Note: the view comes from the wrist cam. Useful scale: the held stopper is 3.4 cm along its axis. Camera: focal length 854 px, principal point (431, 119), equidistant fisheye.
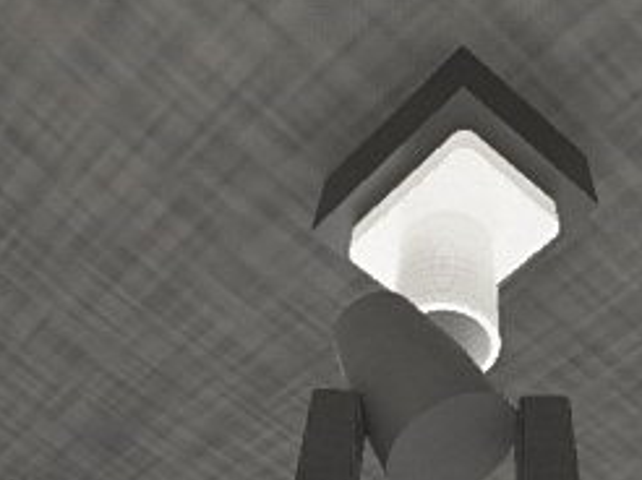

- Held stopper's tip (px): (374, 328)
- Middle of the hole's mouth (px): (443, 346)
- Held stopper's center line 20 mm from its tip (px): (417, 393)
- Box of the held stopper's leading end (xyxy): [332, 290, 415, 363]
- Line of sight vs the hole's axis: 41.3 degrees
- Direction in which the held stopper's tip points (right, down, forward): [-0.42, -0.38, 0.83]
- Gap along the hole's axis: 32.5 mm
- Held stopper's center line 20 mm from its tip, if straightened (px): (364, 402)
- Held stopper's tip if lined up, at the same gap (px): (440, 445)
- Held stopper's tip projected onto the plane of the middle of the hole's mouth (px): (387, 233)
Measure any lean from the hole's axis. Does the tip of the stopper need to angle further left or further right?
Further right
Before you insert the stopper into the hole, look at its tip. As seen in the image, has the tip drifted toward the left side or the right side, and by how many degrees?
The left side, 26.2 degrees
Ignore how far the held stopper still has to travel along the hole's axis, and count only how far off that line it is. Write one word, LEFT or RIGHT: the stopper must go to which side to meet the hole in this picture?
RIGHT
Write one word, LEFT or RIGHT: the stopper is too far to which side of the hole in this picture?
LEFT
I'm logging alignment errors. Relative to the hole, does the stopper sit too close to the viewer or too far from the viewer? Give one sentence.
It sits too close to the viewer.
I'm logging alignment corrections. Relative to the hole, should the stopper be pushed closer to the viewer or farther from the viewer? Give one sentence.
It should be pushed farther from the viewer.
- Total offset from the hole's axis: 35.0 mm
